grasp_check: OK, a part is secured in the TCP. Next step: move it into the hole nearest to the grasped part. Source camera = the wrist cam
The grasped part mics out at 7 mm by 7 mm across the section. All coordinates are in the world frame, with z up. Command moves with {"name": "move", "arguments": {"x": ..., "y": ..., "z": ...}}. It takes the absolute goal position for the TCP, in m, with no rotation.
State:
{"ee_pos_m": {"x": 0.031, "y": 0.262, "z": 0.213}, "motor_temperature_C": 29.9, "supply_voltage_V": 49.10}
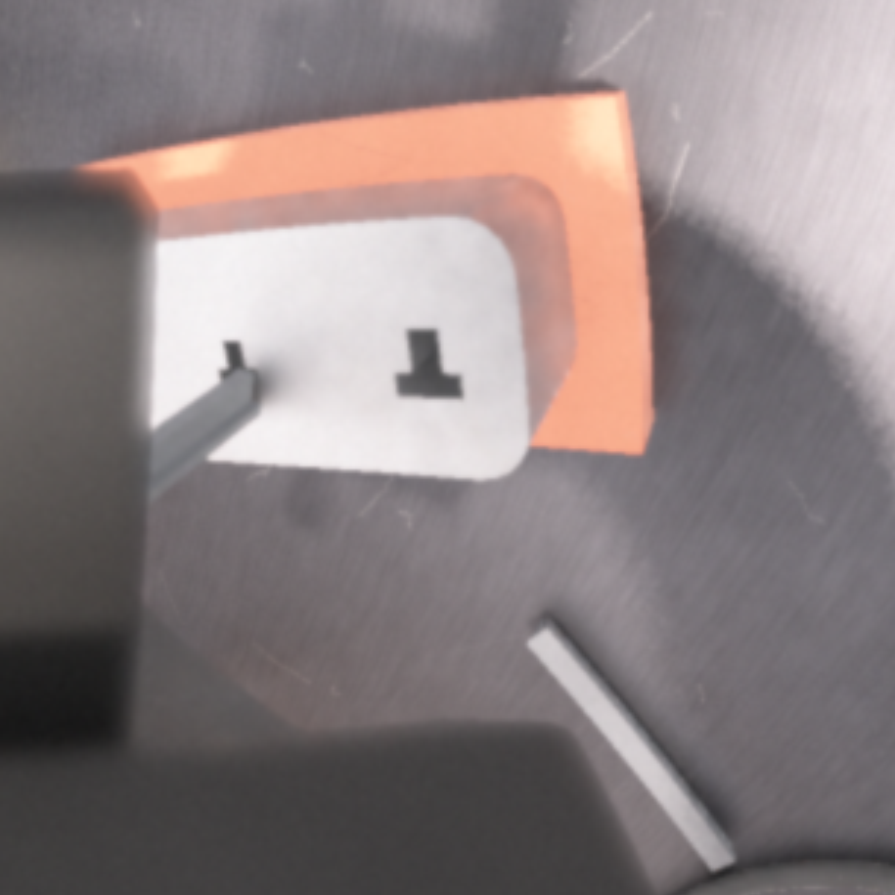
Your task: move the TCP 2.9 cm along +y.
{"name": "move", "arguments": {"x": 0.031, "y": 0.291, "z": 0.213}}
